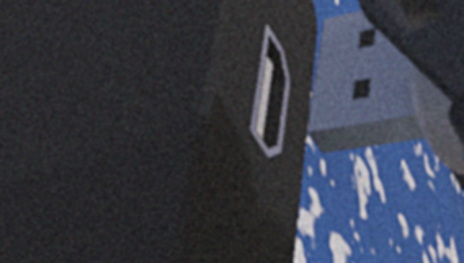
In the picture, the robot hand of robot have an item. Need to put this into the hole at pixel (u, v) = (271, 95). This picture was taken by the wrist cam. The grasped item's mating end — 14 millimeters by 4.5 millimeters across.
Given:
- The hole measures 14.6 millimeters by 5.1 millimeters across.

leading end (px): [326, 90]
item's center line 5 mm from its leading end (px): [385, 79]
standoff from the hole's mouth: 11.3 mm

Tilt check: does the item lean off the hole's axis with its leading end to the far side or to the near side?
far side

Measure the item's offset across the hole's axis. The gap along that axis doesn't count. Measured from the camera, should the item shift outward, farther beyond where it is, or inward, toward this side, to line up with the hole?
Outward

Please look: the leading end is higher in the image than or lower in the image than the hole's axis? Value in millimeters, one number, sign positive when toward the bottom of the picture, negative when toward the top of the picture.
0.4

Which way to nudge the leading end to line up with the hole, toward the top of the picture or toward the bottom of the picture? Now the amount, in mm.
0.4 mm up

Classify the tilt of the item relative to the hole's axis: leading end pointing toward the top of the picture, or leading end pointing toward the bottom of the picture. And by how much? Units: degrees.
2° down
